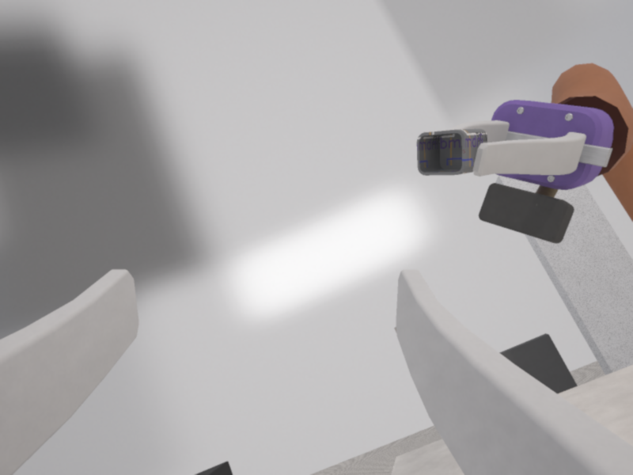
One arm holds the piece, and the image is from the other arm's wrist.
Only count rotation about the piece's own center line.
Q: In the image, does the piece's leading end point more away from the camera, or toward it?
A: Toward
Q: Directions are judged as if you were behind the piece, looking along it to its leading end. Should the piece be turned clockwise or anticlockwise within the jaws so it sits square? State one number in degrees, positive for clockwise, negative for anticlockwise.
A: -14
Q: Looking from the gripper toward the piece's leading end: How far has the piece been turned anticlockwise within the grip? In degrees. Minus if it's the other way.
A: -14
